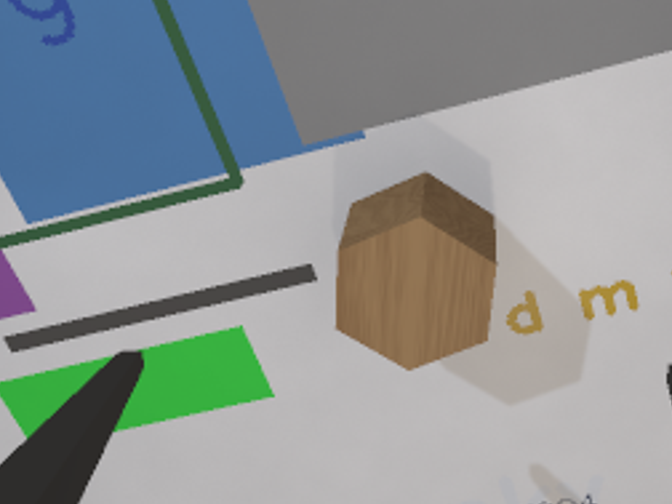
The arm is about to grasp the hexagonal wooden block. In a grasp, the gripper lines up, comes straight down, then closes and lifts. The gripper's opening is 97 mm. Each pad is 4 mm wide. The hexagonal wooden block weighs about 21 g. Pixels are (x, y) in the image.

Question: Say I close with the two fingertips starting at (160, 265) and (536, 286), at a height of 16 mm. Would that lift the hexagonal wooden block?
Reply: Yes.
